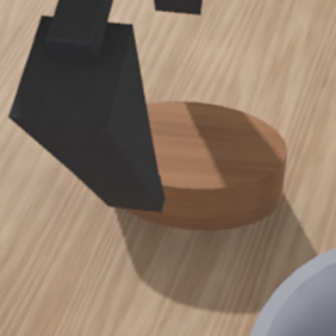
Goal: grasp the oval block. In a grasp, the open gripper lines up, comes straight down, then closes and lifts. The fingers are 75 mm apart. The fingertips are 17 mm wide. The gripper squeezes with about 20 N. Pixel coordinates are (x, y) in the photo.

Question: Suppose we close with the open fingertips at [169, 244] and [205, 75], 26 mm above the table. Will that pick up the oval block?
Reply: Yes
